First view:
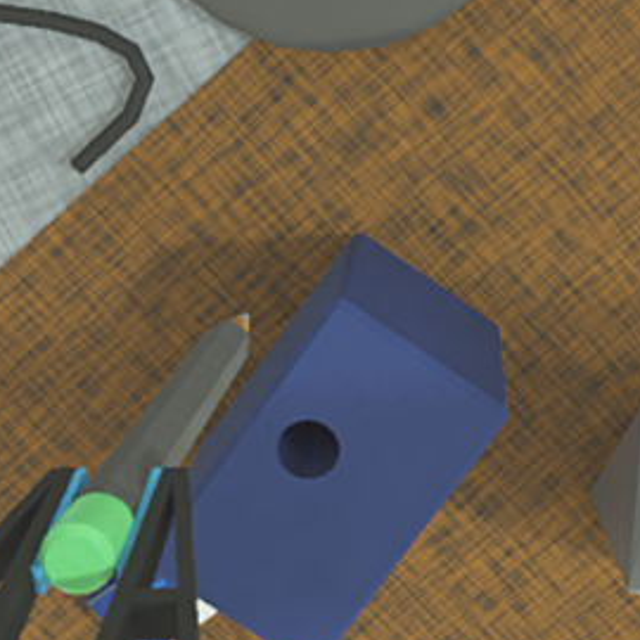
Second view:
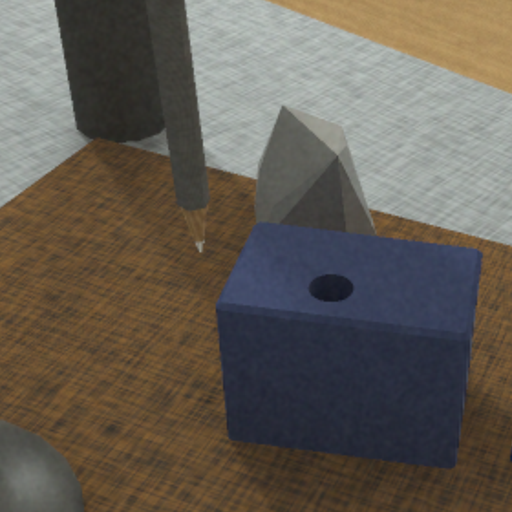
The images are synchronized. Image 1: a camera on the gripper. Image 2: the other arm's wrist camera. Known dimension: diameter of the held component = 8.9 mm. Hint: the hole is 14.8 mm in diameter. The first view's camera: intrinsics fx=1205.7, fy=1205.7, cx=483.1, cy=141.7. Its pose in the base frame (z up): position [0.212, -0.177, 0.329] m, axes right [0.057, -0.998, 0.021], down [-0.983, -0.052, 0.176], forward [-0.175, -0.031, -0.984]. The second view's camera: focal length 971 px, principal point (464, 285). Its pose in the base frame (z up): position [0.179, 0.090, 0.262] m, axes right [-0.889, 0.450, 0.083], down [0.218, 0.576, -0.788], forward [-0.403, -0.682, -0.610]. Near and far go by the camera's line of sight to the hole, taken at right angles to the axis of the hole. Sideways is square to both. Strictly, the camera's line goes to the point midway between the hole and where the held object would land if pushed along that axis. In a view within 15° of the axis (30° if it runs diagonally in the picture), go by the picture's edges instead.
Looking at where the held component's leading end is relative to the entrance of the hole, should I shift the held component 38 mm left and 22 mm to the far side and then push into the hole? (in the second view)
Not yet. That move goes the wrong way. Move the held component 38 mm right and 22 mm to the far side. Then slide it straight in.
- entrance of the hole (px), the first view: (308, 449)
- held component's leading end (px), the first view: (245, 316)
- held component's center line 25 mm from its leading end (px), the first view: (218, 355)
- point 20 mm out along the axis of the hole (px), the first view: (297, 488)
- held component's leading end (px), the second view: (200, 251)
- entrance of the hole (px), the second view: (331, 287)
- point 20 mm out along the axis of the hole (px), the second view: (331, 238)
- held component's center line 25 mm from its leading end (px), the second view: (190, 177)
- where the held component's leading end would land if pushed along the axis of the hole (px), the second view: (209, 337)
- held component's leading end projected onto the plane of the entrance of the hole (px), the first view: (270, 270)

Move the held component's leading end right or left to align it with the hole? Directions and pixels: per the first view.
right

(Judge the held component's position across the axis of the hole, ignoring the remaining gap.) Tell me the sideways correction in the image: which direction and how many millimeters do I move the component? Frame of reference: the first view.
Right, 23 mm
